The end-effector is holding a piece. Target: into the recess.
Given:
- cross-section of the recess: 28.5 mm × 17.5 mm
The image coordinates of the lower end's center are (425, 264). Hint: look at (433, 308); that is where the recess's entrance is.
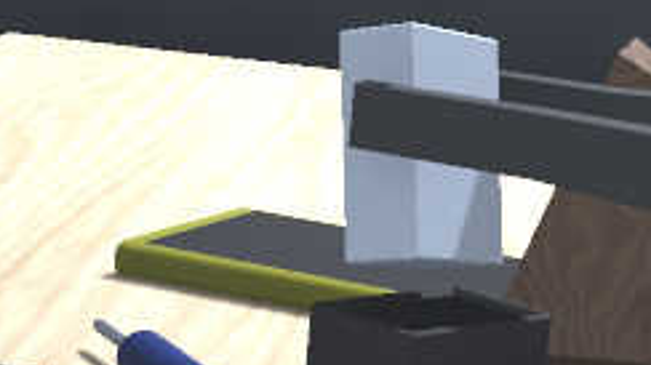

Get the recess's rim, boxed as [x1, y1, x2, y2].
[327, 288, 536, 330]

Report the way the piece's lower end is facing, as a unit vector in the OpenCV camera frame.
[0.02, 1.00, 0.07]

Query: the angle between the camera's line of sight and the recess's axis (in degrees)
78 degrees

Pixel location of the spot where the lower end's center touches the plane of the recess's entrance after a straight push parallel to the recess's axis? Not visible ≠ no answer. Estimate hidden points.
(421, 305)

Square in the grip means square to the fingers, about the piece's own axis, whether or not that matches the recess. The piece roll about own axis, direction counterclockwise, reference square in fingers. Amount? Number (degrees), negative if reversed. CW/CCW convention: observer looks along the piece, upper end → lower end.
-11

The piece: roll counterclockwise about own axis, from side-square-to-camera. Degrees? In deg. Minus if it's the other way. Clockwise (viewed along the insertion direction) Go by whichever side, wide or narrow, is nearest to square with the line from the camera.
-33

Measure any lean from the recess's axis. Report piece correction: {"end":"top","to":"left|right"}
{"end":"top","to":"right"}

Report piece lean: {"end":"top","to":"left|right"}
{"end":"top","to":"left"}

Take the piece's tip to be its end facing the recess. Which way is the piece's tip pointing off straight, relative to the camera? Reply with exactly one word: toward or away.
toward

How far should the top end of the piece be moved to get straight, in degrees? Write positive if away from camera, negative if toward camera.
-15°

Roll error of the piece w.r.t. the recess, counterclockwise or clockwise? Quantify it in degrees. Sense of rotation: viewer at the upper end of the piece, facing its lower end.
counterclockwise, 10 degrees

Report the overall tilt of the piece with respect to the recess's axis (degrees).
16 degrees
